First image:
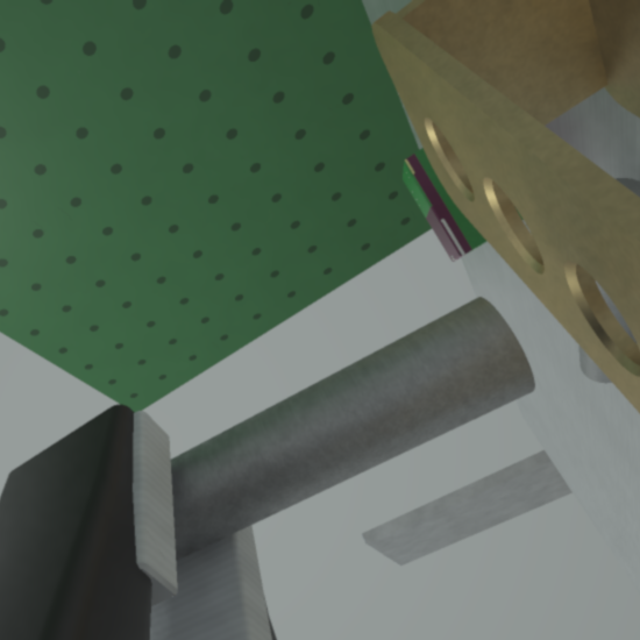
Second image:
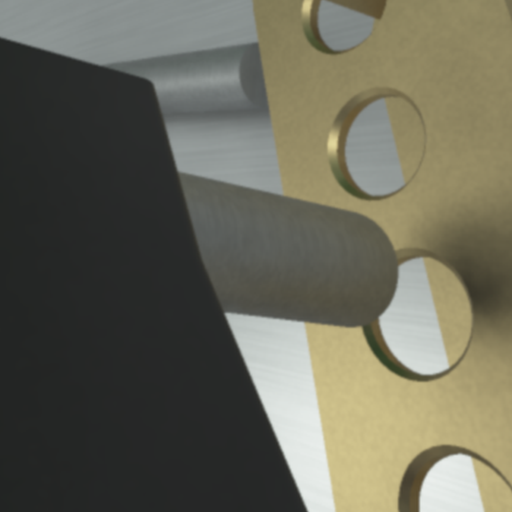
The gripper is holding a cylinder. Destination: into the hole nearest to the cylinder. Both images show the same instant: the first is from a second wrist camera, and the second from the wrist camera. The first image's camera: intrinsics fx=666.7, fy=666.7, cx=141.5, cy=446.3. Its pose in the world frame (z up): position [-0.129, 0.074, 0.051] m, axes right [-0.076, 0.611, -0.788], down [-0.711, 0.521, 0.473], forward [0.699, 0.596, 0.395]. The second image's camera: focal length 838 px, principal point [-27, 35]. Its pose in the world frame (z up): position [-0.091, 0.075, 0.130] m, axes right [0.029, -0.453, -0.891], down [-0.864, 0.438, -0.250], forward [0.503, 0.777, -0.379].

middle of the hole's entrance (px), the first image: [602, 318]
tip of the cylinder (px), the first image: [504, 344]
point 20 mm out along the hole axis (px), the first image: [441, 402]
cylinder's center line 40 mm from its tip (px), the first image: [234, 479]
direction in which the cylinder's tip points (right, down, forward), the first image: [0.84, -0.46, -0.29]
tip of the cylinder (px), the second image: [344, 268]
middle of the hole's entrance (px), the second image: [412, 312]
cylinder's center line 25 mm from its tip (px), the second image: [203, 243]
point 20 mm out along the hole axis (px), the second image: [294, 291]
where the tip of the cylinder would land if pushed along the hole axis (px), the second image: [400, 279]
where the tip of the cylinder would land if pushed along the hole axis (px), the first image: [584, 301]
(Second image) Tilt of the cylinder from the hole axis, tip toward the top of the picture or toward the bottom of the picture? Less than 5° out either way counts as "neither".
neither
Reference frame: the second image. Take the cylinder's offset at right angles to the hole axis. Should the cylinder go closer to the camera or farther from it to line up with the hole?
Closer
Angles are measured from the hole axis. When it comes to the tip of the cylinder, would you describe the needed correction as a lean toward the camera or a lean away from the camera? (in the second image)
Toward
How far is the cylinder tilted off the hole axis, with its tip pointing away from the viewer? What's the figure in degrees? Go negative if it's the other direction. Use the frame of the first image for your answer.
7
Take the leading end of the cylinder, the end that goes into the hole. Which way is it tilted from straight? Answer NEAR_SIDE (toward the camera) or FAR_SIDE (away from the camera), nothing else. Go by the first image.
FAR_SIDE
